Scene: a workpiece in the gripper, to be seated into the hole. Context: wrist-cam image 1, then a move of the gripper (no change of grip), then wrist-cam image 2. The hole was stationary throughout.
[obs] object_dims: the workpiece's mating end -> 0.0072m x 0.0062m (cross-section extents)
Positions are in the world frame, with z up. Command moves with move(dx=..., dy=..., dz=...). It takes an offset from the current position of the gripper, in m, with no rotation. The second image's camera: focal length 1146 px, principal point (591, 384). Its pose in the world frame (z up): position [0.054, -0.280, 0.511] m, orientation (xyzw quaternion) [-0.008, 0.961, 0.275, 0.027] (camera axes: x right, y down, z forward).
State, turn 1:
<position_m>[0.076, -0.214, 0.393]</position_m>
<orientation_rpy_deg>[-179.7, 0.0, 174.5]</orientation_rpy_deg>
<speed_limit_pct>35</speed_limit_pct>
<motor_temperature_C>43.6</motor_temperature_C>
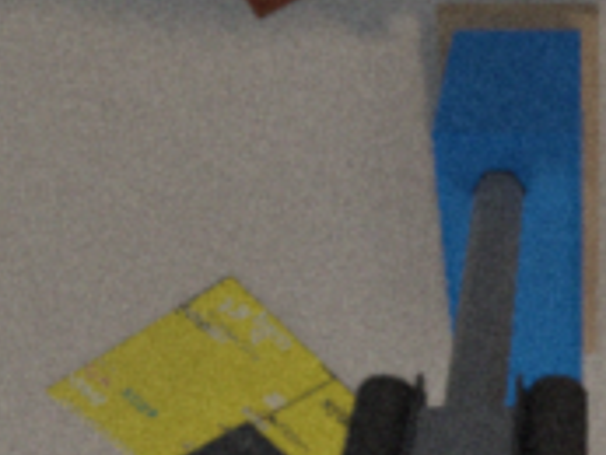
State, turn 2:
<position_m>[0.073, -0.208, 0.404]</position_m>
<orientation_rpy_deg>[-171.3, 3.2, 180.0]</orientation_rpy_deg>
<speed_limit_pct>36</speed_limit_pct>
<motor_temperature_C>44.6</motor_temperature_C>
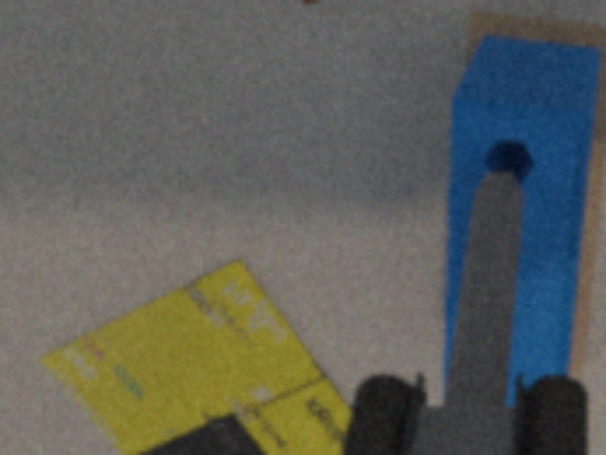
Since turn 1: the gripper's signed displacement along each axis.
[-0.003, 0.006, 0.011]
